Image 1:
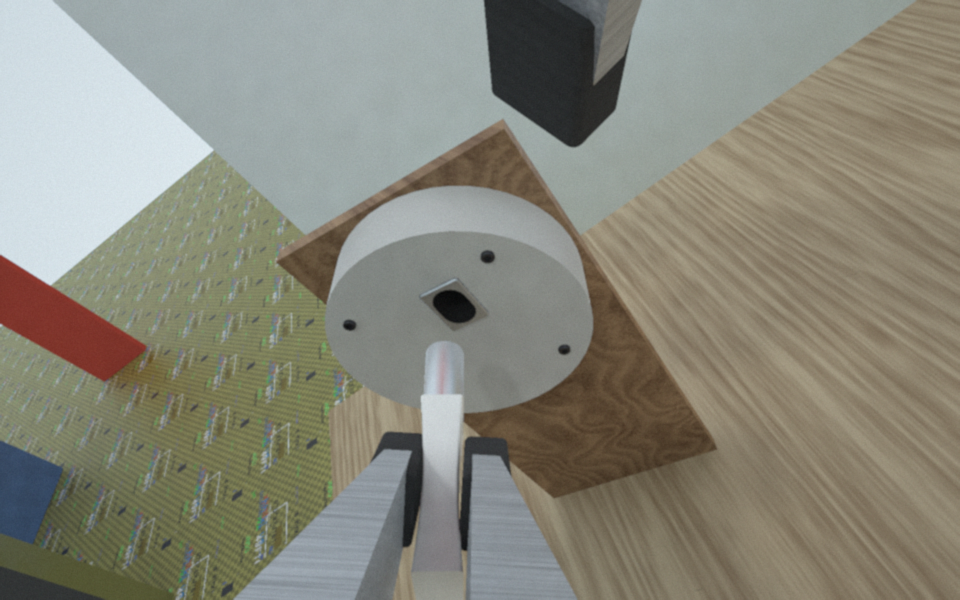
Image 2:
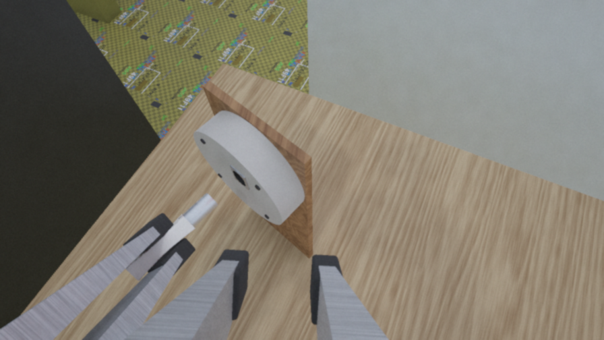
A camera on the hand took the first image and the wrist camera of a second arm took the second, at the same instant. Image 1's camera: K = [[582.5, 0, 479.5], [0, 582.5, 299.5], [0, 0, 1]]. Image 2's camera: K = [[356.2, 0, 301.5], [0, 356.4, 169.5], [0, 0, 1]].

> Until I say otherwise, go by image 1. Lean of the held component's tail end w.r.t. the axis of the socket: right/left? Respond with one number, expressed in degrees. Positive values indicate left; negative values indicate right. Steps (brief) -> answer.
Tip at (444, 356)
50 mm back along its center line: (439, 542)
If it were straight, that would be at (438, 537)
The difference has a component of 1.9 px right
At about 4.67 px/mm, that's 1.9 / 4.67 = 0.4 mm
Its tail end leans asin(0.4 / 50) = 0° that way
Answer: 0
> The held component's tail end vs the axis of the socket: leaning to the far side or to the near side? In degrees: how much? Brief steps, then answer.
Tip at (444, 356)
50 mm back along its center line: (439, 542)
If it were straight, that would be at (438, 537)
The difference has a component of 4.6 px to the far side
At about 1.98 px/mm, that's 4.6 / 1.98 = 2.3 mm
Its tail end leans asin(2.3 / 50) = 3° that way, so its tip points to the near side
Answer: 3° to the far side
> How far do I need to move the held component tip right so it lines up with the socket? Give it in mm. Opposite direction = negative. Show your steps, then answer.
Tip at (444, 356), socket at (454, 307)
Gap along the axis ≈ 21.8 mm
Pushed straight in, it lands at (447, 301)
Its miss has a component of 7.7 px left
Scale that way ≈ 3.31 px/mm
Offset = 7.7 / 3.31 = 2.3 mm
Answer: 2.3
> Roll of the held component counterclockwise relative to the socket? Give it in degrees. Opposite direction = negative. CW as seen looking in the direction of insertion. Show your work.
Across its tip, its midline runs from (427, 357) to (462, 356)
Matched to the socket, that would run from (430, 362) to (459, 350)
So it's rolled about 33° clockwise
Answer: -33
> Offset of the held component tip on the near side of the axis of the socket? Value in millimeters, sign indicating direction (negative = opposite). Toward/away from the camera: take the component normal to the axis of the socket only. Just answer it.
2.4
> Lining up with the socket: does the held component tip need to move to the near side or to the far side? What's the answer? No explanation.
far side
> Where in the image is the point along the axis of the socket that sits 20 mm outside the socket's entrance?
(453, 357)
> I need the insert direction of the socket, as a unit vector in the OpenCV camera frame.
[-0.01, -0.70, 0.71]
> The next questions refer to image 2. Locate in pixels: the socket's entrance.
(239, 178)
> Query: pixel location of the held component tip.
(212, 199)
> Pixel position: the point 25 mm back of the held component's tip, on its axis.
(180, 227)
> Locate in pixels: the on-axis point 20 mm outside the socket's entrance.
(216, 199)
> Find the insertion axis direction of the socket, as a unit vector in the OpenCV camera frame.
[0.67, -0.66, 0.34]
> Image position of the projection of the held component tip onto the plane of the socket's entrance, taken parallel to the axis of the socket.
(237, 175)
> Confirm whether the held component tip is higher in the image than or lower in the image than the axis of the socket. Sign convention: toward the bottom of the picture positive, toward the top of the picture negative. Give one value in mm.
-2.0
